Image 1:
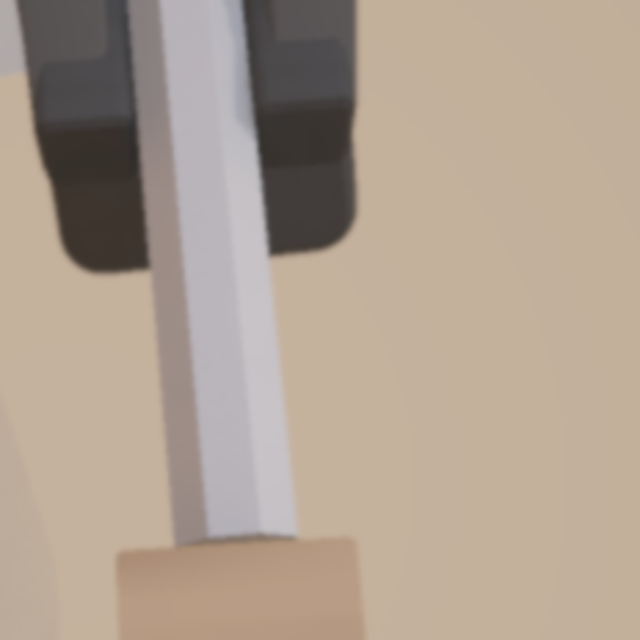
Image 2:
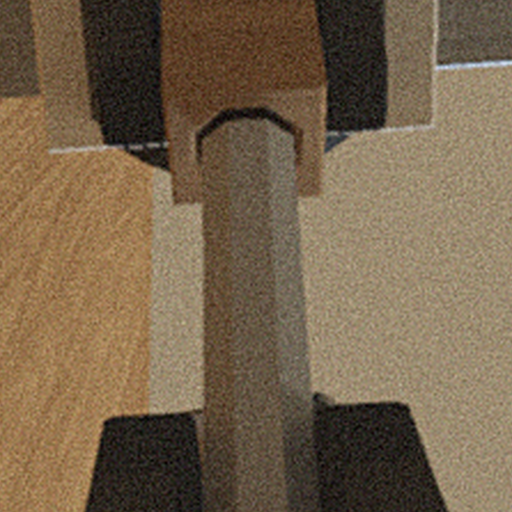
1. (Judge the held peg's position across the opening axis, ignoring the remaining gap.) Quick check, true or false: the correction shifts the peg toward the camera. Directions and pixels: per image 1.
True
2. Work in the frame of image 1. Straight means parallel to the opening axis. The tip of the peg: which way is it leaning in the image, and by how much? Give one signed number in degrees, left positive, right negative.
-2°
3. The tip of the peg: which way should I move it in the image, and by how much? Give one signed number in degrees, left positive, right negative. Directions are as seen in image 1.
2°
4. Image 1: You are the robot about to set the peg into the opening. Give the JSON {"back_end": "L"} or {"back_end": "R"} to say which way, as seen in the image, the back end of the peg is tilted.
{"back_end": "L"}
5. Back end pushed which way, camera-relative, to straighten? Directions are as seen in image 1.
Away from the camera.
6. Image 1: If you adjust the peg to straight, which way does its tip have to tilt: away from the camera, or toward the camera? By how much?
Toward the camera, 4 degrees
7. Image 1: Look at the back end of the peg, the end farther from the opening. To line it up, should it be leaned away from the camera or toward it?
Away
